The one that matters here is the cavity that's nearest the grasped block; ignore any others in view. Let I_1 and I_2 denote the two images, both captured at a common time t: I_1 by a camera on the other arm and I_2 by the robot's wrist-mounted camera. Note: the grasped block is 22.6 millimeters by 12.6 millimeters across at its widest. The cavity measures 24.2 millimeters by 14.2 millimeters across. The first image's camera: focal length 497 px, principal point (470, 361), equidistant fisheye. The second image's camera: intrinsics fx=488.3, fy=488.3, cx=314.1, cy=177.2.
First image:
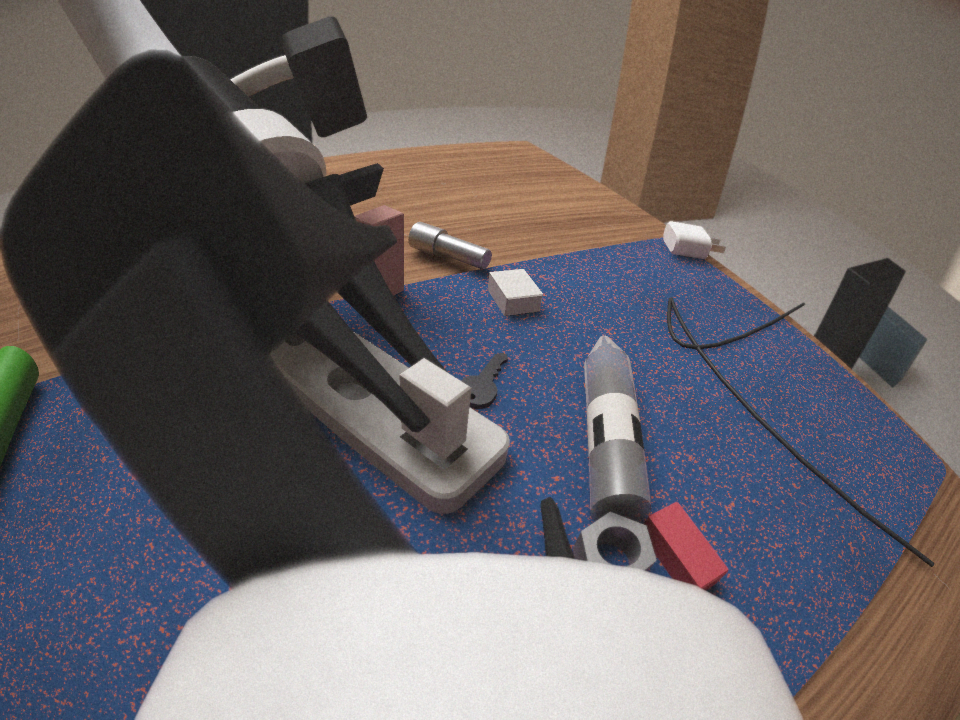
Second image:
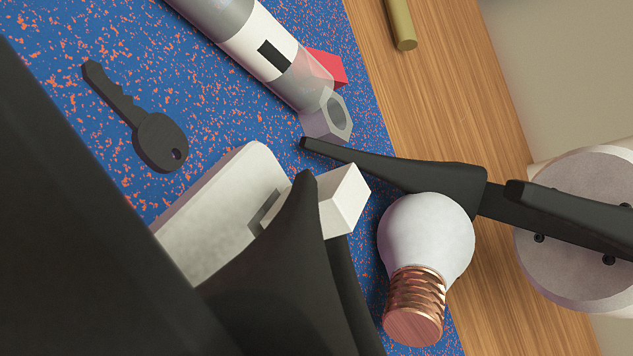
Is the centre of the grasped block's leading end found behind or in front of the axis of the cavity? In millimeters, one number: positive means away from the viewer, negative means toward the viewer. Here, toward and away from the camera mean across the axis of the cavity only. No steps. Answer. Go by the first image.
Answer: 0.1
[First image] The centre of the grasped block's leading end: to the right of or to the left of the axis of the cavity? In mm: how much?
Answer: 0.2 mm left
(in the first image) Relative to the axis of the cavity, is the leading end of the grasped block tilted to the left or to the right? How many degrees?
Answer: 0.1° left
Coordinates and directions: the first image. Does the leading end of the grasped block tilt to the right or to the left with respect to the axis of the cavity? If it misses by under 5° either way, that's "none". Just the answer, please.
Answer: none
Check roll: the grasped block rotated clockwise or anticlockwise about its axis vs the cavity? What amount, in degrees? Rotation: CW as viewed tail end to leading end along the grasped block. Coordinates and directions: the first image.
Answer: 0.0°
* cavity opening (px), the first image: (433, 442)
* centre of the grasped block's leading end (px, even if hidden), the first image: (433, 436)
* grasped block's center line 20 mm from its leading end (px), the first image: (434, 400)
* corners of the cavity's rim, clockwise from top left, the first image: (399, 436), (423, 417), (468, 448), (444, 470)
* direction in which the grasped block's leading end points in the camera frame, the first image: [-0.07, 0.76, 0.65]
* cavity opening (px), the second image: (272, 221)
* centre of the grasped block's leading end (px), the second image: (281, 219)
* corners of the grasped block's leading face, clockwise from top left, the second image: (285, 190), (300, 215), (277, 249), (260, 223)
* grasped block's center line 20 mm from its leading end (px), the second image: (328, 203)
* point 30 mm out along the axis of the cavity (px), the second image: (343, 198)
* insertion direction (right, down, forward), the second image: [-0.80, 0.30, 0.52]
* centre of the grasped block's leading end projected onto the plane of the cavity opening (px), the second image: (272, 221)
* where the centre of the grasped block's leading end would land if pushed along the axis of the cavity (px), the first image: (433, 442)
